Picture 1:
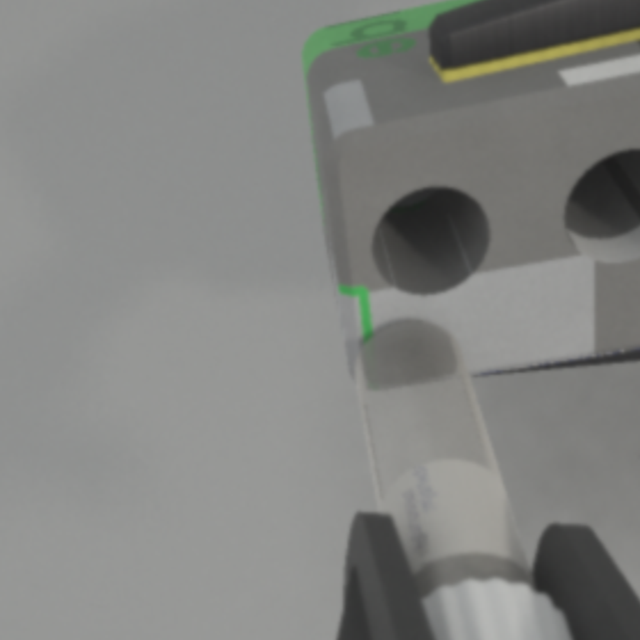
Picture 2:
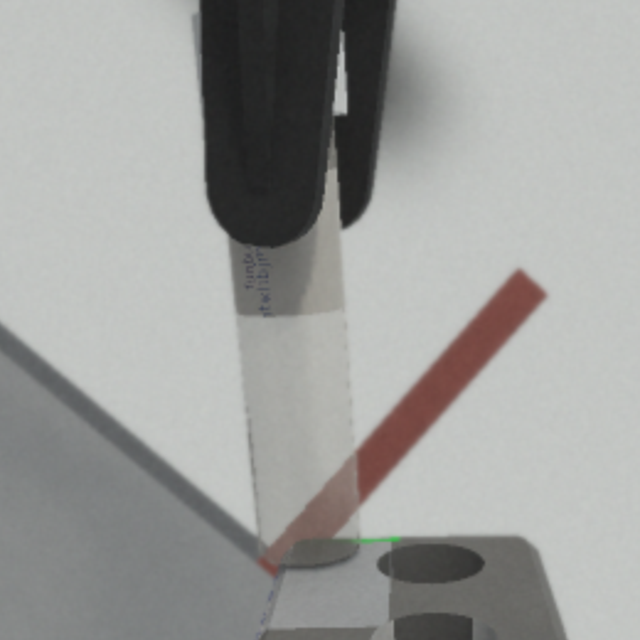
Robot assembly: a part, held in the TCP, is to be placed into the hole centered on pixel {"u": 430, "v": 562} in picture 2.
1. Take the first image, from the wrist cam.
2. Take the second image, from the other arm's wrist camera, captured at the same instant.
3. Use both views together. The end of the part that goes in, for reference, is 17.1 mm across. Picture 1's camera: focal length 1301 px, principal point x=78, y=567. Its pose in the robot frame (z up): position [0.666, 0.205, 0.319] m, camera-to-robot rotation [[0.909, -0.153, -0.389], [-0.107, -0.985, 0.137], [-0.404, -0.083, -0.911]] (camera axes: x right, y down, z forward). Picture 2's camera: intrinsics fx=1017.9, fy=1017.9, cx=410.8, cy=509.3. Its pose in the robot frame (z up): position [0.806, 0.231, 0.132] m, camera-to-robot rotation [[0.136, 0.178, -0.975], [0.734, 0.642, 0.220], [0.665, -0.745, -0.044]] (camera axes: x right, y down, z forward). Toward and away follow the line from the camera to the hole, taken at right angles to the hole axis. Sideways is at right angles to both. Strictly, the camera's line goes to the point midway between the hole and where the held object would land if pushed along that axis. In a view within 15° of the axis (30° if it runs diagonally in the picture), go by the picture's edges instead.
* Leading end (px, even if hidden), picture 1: x=407, y=364
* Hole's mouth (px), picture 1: x=430, y=242
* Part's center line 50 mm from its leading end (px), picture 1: x=453, y=552
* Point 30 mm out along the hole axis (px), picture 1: x=461, y=331
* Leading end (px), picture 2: x=310, y=551
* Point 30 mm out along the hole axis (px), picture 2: x=428, y=382
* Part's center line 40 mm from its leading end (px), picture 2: x=291, y=313
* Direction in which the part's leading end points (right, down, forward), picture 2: [0.04, 0.95, 0.32]
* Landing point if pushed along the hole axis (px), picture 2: x=310, y=553
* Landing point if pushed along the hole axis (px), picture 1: x=407, y=363
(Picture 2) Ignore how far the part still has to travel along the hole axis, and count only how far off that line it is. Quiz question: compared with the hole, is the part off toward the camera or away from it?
Away from it
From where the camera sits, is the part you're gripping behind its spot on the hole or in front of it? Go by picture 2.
Behind
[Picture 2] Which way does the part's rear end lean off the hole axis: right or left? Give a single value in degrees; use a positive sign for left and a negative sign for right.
1
